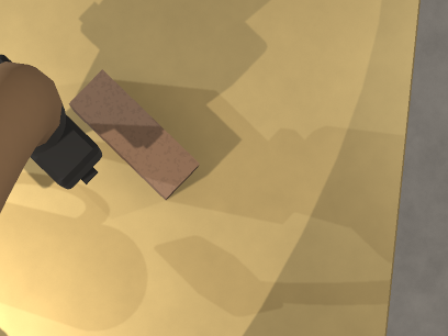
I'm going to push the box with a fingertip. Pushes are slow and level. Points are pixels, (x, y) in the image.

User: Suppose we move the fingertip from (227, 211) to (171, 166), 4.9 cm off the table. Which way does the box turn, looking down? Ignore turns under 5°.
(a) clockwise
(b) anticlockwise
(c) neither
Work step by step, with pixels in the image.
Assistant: In the image, it goes mostly left.
The center of mass is at (134, 136).
The push's line passes through the center of mass.
Pushing left, through the center of mass, slides it with almost no turn.
Answer: c
